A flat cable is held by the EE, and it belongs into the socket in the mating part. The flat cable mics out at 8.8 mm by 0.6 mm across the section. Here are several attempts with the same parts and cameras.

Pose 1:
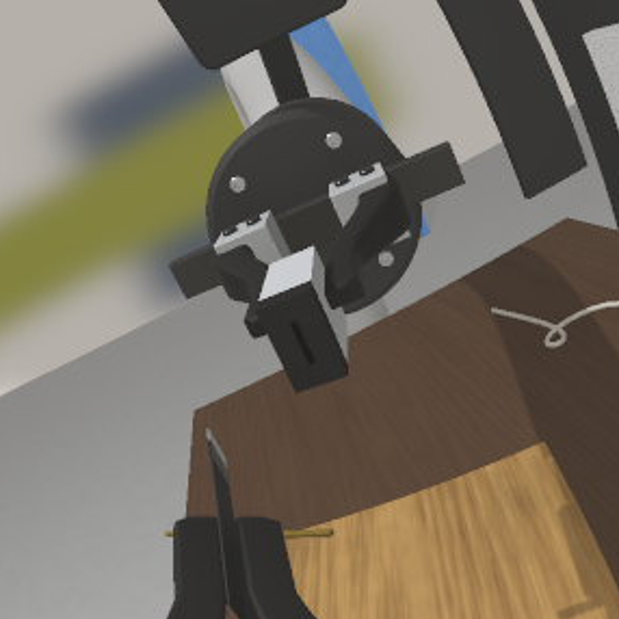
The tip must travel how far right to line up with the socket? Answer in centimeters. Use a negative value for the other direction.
+1.2
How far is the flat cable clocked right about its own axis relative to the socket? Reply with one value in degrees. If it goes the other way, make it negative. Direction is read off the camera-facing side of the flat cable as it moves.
+2
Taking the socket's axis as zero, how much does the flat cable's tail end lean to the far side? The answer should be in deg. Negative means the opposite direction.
-3
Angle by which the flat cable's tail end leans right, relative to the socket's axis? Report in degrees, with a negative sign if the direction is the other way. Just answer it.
+16
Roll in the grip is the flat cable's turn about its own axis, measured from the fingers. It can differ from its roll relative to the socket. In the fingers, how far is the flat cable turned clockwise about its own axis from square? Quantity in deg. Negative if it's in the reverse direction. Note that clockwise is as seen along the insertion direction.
-30

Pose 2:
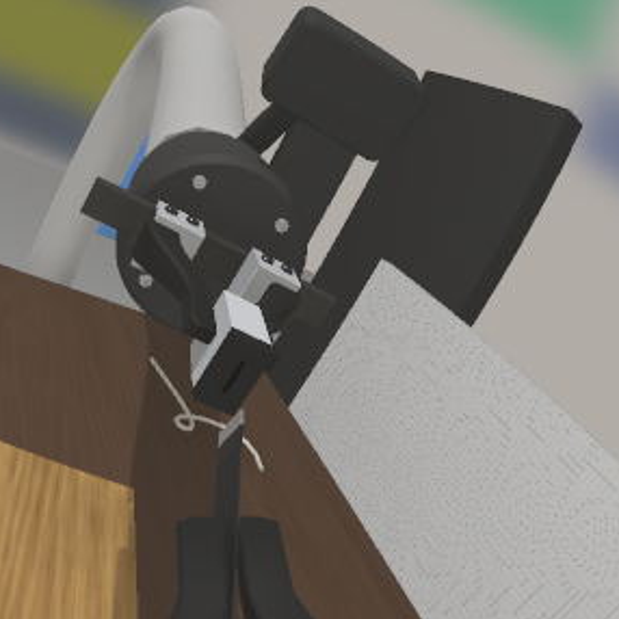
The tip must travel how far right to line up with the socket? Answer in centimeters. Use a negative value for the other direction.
+0.2
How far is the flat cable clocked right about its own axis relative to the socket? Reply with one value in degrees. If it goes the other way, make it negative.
0
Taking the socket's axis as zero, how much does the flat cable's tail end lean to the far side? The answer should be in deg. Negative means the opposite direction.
+10
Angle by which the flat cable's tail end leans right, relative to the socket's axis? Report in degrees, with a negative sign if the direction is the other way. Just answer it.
-8
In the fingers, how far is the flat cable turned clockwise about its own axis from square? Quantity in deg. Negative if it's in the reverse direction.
+24
